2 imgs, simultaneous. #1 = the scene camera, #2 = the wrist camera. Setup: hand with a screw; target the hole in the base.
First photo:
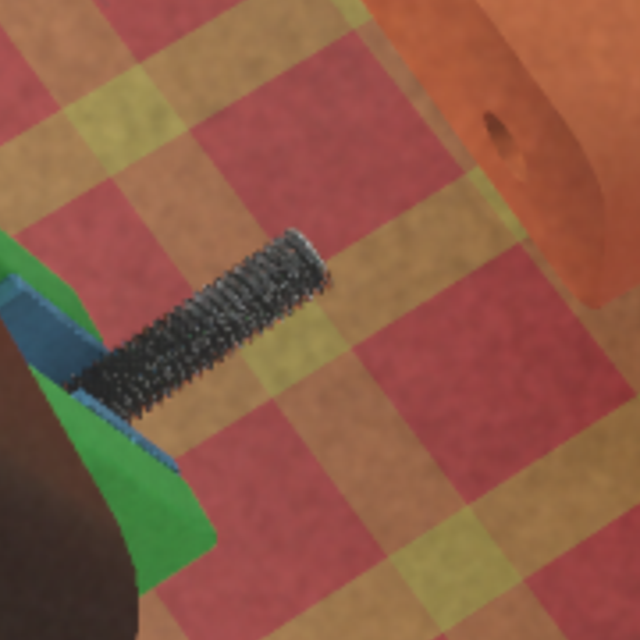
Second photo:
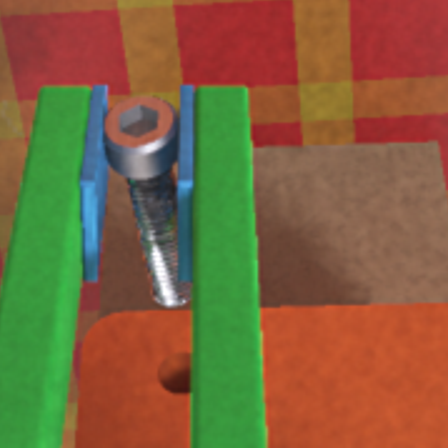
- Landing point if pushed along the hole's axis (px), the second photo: (181, 374)
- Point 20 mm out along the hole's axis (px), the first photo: (247, 295)
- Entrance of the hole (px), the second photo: (181, 373)
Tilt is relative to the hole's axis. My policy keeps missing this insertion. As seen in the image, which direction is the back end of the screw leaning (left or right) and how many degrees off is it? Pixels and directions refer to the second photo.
Left, 5 degrees
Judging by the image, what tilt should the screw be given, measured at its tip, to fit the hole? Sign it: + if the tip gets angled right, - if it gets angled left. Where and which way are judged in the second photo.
-5°
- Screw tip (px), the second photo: (174, 288)
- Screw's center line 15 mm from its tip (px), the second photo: (154, 193)
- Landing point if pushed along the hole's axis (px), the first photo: (506, 145)
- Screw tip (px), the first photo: (312, 256)
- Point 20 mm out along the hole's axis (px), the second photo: (171, 256)
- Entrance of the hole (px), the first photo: (506, 147)
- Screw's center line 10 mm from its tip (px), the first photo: (187, 342)
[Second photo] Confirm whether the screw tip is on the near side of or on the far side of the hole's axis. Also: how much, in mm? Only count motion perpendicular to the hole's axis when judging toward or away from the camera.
0.2 mm to the near side
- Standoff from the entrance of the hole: 15.1 mm
